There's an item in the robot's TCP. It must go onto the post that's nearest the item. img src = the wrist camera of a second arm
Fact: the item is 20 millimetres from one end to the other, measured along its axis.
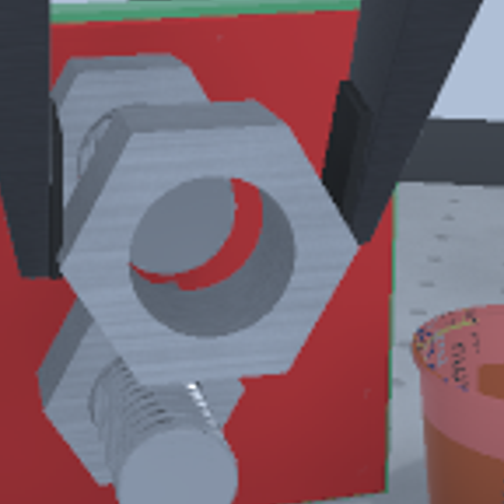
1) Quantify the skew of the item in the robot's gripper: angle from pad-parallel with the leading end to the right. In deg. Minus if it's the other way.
4
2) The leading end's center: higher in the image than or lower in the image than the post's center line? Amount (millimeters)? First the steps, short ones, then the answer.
Leading end at [189, 219], post at [171, 212]
Gap along the axis ≈ 9.7 mm
Pushed straight on, it lands at [177, 203]
Its miss has a component of 8.5 px toward the top of the picture
Scale that way ≈ 5.58 px/mm
Offset = 8.5 / 5.58 = 1.5 mm
=> 1.5 mm higher
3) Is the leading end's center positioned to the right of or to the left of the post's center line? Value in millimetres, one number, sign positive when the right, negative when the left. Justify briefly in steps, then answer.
Leading end at [189, 219], post at [171, 212]
Gap along the axis ≈ 9.7 mm
Pushed straight on, it lands at [177, 203]
Its miss has a component of 6.0 px to the right
Scale that way ≈ 5.71 px/mm
Offset = 6.0 / 5.71 = 1.1 mm
=> 1.1
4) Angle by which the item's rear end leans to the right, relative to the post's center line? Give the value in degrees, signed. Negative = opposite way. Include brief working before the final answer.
Leading end at [189, 219]
20 mm back along its center line: [212, 257]
If it were straight, that would be at [217, 257]
The difference has a component of 5.1 px to the left
At about 6.68 px/mm, that's 5.1 / 6.68 = 0.8 mm
Its rear end leans asin(0.8 / 20) = 2° that way, so its leading end points to the right
=> -2
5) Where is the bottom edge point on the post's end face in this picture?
[171, 271]
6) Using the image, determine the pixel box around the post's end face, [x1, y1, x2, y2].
[109, 151, 232, 272]
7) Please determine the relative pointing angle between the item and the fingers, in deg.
66
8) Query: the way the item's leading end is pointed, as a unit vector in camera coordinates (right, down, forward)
[-0.17, -0.26, 0.95]
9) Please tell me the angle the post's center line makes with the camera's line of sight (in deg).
20
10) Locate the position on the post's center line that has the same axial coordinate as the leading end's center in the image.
[183, 228]
